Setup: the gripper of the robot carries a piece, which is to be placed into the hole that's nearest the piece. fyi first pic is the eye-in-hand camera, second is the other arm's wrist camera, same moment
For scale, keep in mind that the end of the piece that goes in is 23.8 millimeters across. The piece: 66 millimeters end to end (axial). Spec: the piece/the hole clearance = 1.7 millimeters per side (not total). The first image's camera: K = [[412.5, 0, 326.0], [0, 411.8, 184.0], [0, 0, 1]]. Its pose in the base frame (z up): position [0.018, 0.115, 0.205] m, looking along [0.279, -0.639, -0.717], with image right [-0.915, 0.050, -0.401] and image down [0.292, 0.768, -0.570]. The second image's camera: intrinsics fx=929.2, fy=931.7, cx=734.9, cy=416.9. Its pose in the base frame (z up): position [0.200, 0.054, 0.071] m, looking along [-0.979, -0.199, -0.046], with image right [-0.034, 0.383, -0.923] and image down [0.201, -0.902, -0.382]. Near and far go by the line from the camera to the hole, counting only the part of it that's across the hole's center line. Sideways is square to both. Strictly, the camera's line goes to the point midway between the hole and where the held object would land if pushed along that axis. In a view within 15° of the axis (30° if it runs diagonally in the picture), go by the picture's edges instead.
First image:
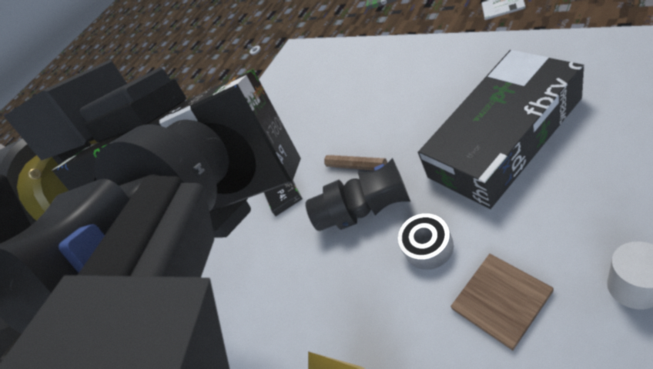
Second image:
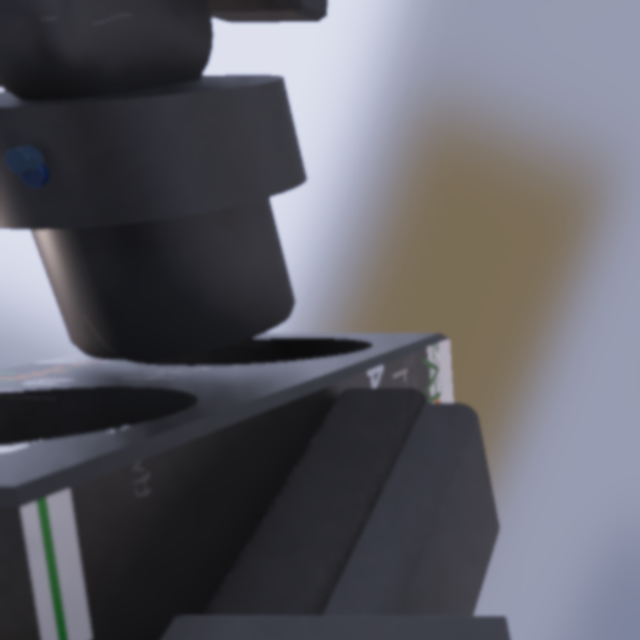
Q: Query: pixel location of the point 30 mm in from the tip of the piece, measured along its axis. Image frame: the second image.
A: [109, 56]
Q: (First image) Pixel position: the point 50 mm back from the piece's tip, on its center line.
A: [77, 247]
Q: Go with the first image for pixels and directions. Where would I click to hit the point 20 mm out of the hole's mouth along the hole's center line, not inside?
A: [194, 189]
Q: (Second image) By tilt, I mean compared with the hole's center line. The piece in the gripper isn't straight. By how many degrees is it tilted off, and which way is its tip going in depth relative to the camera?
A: 10°, tip away from the camera
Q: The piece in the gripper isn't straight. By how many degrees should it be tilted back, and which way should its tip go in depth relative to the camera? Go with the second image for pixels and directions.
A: 10°, tip toward the camera
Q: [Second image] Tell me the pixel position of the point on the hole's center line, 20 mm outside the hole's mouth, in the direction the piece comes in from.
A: [237, 181]
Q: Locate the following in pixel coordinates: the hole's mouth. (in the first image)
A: [217, 160]
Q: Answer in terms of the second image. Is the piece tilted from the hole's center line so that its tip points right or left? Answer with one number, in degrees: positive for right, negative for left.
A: +8
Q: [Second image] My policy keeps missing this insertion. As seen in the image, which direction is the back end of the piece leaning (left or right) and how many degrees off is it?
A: Left, 8 degrees
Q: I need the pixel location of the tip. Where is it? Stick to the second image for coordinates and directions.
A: [190, 326]
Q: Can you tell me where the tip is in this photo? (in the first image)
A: [198, 151]
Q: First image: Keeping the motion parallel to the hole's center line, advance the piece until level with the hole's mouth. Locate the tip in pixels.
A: [201, 147]
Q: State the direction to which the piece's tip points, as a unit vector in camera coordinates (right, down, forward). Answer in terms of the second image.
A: [0.04, 0.91, 0.42]
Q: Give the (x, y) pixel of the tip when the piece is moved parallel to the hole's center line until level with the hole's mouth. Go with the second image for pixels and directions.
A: [193, 352]
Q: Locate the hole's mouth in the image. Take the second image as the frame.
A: [254, 350]
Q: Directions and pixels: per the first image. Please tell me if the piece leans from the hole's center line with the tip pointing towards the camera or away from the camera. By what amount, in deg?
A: towards, 11 deg
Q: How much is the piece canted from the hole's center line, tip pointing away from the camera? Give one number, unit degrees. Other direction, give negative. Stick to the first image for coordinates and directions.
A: -11
